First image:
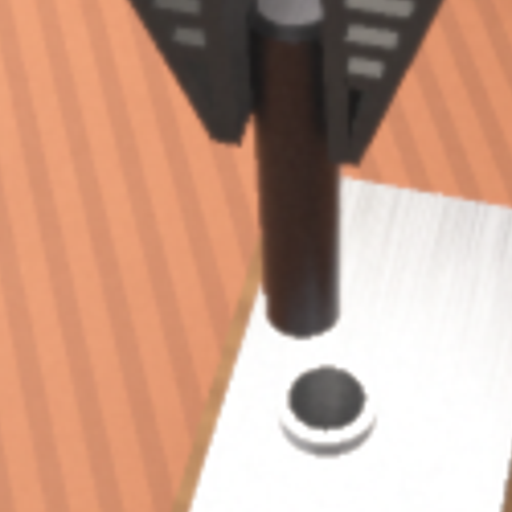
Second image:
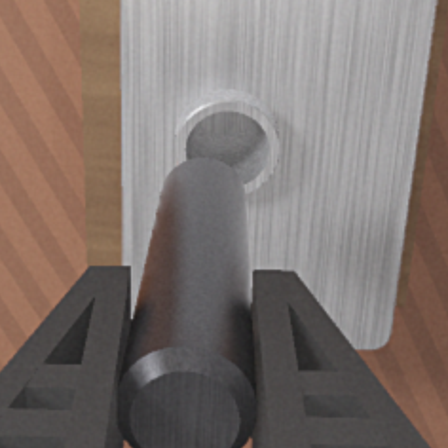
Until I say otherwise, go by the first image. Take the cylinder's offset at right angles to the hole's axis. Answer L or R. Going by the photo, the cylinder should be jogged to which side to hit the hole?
R
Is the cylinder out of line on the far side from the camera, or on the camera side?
On the far side from the camera, 2.7 mm.
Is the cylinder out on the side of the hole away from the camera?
Yes
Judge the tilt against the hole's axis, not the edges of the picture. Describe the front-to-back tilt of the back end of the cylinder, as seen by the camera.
Leaning away from the camera
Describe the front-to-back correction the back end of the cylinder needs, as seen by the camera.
Leaning toward the camera
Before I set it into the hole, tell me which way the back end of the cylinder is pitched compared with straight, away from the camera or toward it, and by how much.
Away from the camera by 7°
